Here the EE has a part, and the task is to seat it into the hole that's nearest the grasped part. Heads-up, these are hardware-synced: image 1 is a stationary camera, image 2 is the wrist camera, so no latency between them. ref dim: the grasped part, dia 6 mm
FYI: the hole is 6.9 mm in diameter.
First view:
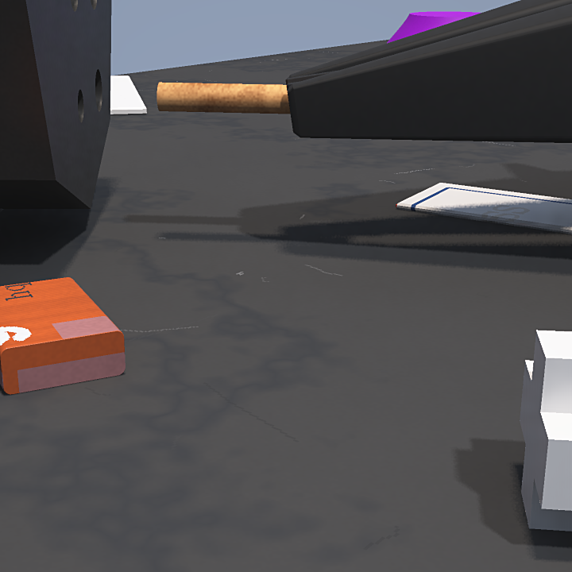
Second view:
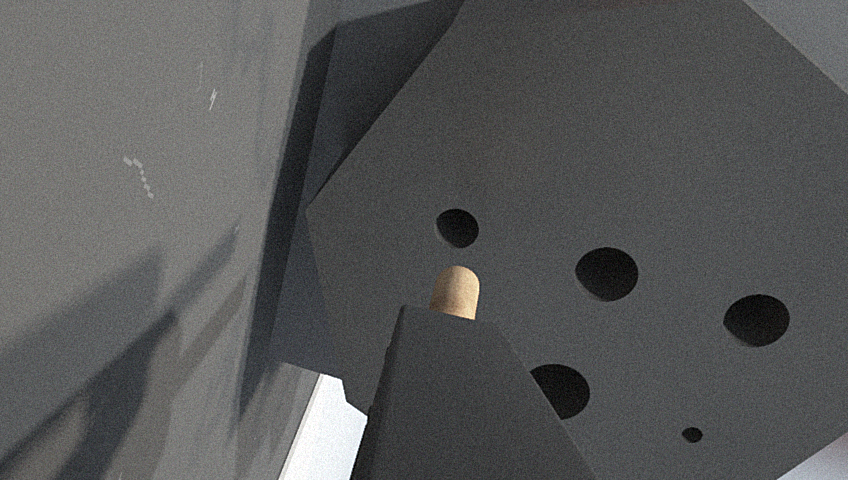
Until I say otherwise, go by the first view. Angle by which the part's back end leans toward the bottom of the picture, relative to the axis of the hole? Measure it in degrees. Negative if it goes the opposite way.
1

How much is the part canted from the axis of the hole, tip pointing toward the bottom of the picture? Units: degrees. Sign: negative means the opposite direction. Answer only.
-1

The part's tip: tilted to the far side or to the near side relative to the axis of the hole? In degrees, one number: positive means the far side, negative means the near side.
5

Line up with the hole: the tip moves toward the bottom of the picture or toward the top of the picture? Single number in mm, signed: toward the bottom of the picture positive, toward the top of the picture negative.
2.0

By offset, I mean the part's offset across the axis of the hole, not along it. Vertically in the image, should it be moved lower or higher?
Lower

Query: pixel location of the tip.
[159, 96]

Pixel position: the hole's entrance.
[80, 106]

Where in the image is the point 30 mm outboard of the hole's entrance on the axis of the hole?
[223, 106]

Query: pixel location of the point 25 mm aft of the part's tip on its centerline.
[278, 99]

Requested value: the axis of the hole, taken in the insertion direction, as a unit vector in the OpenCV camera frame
[-1.00, 0.00, -0.01]

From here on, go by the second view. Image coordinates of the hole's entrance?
[456, 228]

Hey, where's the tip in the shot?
[457, 286]

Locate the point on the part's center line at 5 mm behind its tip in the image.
[453, 302]

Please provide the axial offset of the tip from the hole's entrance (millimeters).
16.7 mm

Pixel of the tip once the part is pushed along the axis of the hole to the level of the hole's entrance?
[469, 231]

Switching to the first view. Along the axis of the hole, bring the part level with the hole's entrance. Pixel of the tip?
[79, 96]
